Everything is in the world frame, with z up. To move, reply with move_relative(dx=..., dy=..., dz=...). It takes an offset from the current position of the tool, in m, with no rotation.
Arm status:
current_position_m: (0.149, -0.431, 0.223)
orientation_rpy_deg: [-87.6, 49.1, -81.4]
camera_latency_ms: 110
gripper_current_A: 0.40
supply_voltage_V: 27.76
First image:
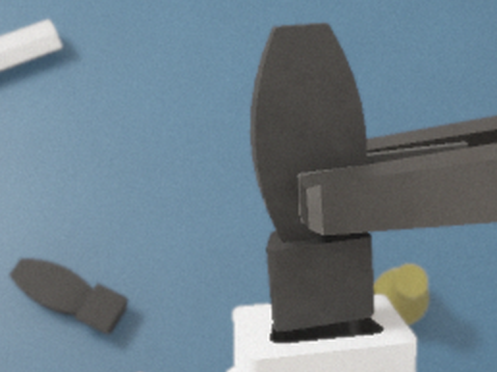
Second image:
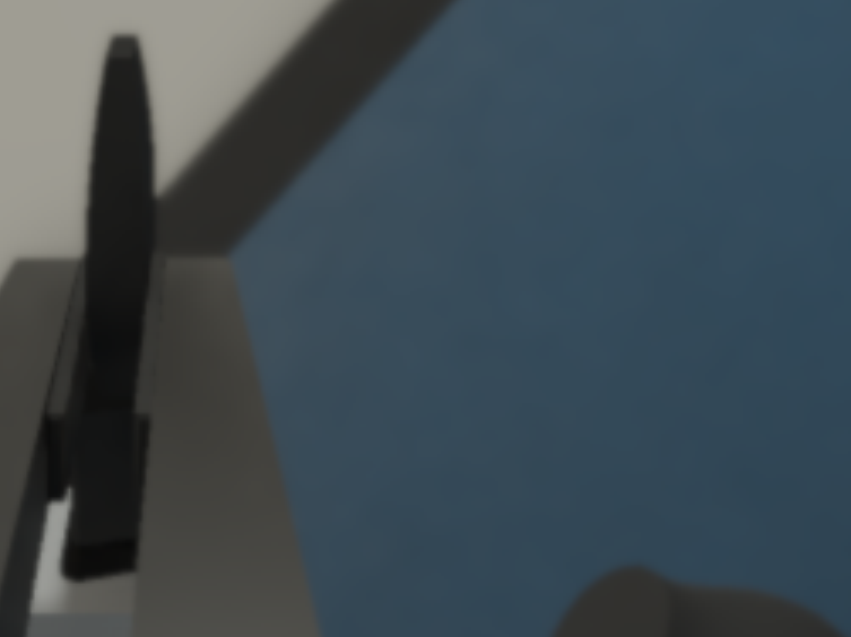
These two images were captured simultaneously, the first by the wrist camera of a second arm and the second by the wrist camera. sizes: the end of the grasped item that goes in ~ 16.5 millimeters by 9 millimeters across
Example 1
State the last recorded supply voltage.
27.76 V

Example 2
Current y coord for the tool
-0.431 m
